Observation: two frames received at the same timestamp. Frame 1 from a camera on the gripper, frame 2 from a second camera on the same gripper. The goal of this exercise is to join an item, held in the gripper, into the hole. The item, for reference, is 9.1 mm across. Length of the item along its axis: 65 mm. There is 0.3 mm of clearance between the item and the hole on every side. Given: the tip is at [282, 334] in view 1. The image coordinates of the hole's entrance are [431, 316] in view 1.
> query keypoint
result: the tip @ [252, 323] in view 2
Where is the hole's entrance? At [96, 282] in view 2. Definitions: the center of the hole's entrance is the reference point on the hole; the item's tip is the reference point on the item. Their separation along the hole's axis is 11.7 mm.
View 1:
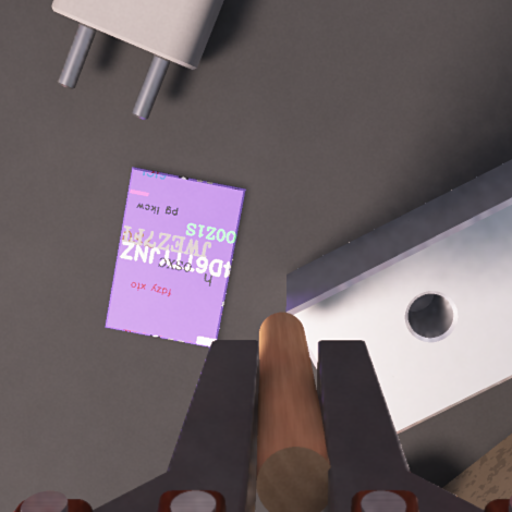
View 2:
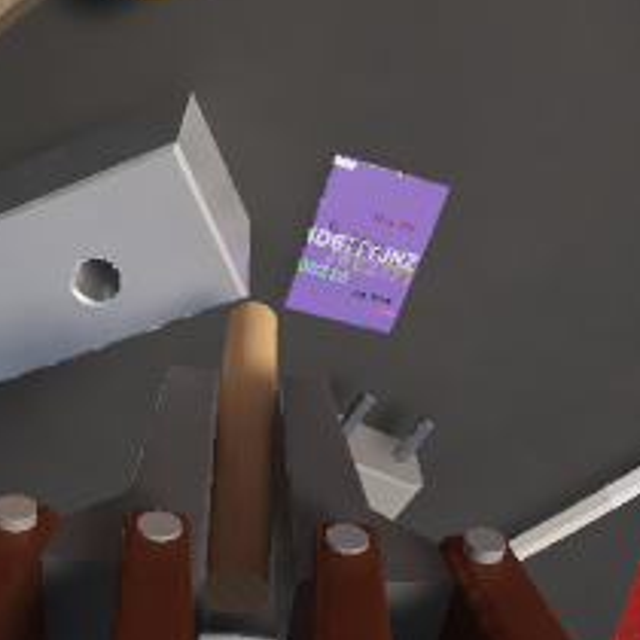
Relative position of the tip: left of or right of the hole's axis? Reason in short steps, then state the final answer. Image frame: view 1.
Tip at [282, 334], hole at [431, 316]
Gap along the axis ≈ 11.7 mm
Pushed straight in, it lands at [282, 319]
Its miss has a component of 142.0 px left
Scale that way ≈ 4.7 px/mm
Offset = 142.0 / 4.7 = 30.2 mm
Final answer: left
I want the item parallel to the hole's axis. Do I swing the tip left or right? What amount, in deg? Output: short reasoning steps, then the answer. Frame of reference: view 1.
Tip at [282, 334]
50 mm back along its center line: [291, 433]
If it were straight, that would be at [279, 439]
The difference has a component of 13.1 px right
At about 7.35 px/mm, that's 13.1 / 7.35 = 1.8 mm
Its rear end leans asin(1.8 / 50) = 2° that way, so its tip points left
Final answer: 2° right
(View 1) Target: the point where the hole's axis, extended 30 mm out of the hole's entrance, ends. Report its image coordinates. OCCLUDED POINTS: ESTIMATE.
[462, 361]
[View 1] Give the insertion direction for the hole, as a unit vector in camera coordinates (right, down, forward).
[0.00, -0.13, 0.99]
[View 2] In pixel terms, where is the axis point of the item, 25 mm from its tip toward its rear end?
[246, 402]
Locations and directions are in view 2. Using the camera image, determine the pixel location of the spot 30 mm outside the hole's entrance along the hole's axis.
[66, 363]
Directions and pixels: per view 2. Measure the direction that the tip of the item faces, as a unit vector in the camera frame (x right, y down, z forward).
[0.05, -0.43, 0.90]
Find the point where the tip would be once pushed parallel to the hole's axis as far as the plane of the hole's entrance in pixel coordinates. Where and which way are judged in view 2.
[252, 293]
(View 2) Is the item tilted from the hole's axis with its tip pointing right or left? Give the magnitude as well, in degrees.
2° right
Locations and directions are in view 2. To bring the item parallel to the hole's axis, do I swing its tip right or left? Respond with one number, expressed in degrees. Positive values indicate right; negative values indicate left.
-2
